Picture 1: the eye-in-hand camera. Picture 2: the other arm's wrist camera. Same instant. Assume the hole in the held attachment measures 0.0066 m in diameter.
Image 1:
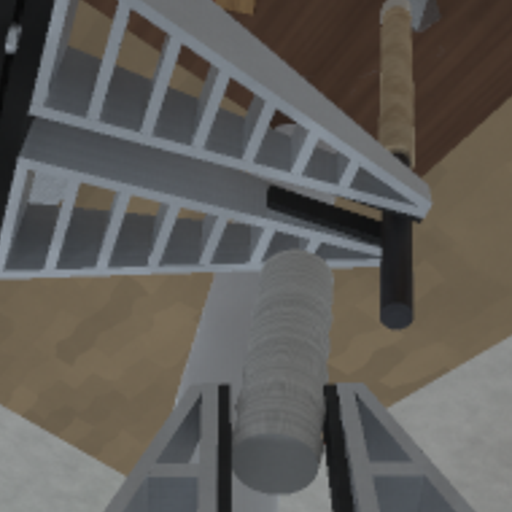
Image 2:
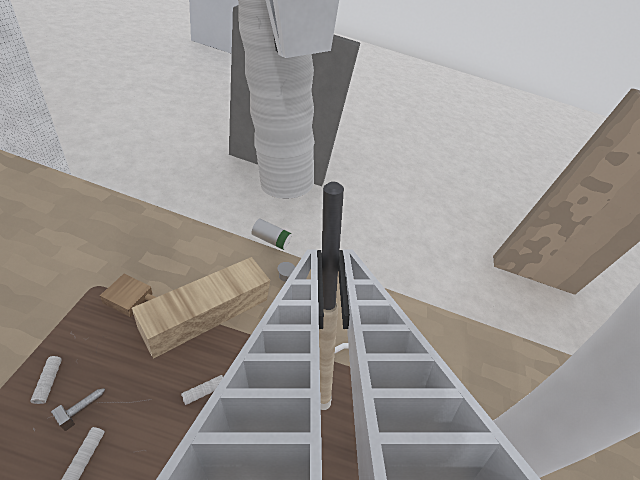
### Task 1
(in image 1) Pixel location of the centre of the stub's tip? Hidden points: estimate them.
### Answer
(396, 320)

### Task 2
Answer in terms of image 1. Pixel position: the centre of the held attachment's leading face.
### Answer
(296, 279)

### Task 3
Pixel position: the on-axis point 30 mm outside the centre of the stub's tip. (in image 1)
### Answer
(396, 439)

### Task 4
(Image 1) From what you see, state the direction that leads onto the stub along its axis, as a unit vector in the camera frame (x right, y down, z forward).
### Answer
[0.14, -0.64, 0.76]

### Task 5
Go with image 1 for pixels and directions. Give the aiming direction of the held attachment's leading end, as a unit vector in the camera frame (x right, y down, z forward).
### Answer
[0.13, -0.63, 0.77]

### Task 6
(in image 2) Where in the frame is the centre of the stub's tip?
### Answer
(333, 185)

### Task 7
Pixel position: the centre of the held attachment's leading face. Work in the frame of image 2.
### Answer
(287, 184)

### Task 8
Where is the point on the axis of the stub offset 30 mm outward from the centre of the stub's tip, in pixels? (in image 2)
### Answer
(338, 77)

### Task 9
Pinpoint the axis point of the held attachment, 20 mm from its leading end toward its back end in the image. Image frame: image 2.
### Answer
(280, 88)

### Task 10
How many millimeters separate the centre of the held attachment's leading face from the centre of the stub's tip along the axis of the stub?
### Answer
15.7 mm

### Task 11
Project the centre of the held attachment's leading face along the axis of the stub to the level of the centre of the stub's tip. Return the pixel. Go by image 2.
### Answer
(290, 237)

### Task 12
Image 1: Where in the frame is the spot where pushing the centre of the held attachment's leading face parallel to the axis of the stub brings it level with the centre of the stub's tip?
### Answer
(304, 224)

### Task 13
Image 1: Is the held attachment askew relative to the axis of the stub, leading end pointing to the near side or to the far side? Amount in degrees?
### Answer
0°

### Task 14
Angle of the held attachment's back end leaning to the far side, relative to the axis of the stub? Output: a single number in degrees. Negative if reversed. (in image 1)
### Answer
0

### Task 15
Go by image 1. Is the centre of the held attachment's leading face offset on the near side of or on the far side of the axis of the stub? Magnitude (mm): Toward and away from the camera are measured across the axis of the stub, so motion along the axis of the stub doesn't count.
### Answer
near side, 19.0 mm

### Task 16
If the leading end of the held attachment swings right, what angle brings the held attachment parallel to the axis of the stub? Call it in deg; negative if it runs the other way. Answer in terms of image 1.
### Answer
1

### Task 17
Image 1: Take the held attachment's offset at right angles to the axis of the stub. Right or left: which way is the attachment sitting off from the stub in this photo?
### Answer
left

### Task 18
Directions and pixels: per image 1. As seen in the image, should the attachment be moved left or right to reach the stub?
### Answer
Right

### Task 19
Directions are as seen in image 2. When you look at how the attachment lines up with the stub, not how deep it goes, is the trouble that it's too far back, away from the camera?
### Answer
No

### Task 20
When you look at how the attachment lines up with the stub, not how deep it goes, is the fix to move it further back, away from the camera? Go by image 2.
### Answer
Yes
